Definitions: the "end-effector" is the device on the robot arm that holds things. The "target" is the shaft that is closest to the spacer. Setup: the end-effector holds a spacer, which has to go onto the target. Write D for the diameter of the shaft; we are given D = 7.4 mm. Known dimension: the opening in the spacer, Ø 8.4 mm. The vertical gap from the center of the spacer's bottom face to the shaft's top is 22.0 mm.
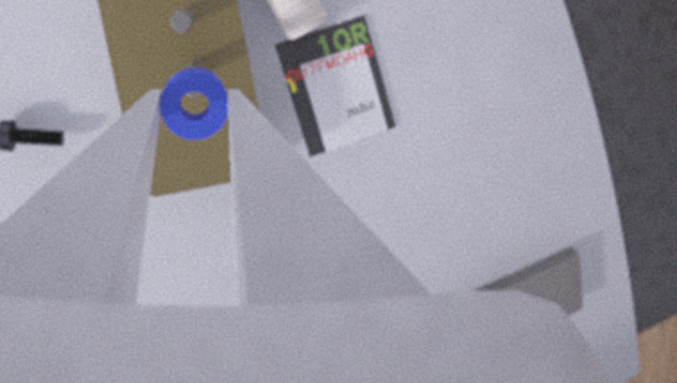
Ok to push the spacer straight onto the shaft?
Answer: Yes. It's lined up and straight, so guide it straight on.
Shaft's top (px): [195, 87]
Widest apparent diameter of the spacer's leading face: 65 px
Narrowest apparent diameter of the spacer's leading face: 63 px
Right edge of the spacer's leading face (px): [227, 99]
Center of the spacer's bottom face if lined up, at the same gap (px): [194, 99]
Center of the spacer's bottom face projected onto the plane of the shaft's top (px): [195, 88]
